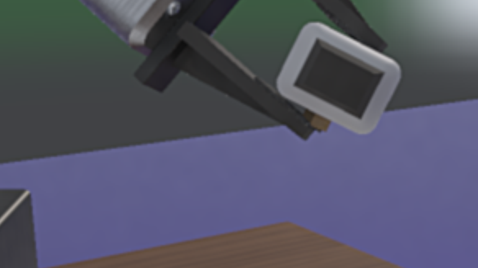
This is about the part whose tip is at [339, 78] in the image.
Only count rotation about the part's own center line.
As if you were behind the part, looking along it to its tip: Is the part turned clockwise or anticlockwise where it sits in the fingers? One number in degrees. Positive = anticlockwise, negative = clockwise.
-14
